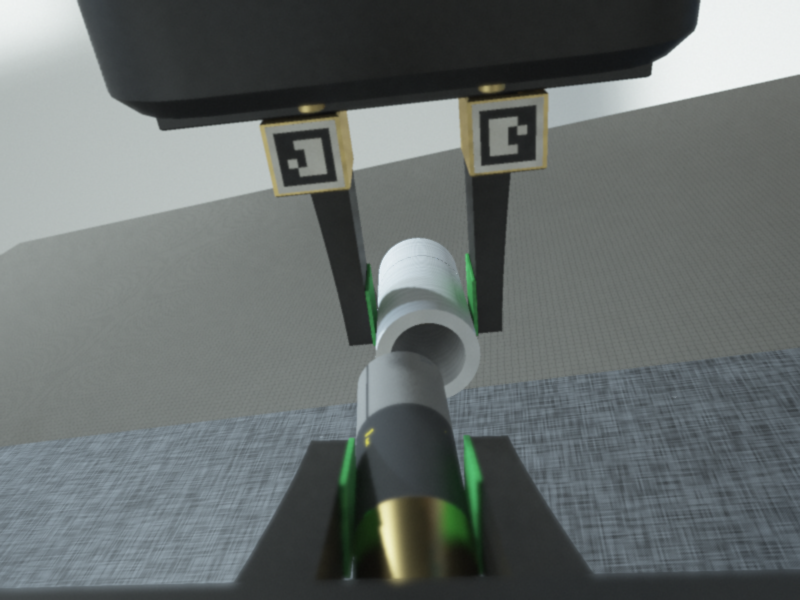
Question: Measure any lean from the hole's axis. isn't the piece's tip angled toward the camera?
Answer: yes
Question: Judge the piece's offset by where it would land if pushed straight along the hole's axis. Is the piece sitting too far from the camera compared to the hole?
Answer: No
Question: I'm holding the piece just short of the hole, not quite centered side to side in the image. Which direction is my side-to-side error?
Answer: Leftward.
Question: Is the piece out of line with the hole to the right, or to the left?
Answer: left
